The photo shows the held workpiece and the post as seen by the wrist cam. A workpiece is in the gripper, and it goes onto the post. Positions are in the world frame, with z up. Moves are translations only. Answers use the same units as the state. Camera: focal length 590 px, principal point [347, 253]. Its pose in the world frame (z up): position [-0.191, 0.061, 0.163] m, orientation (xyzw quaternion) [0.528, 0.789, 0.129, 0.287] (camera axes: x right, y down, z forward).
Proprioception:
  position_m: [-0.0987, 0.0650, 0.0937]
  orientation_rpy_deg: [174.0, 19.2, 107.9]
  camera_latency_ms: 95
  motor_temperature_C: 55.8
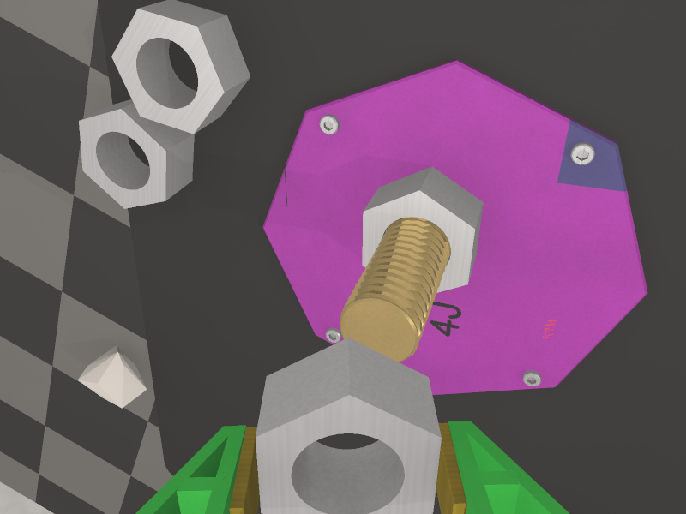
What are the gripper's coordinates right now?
[-0.0987, 0.0650, 0.0937]
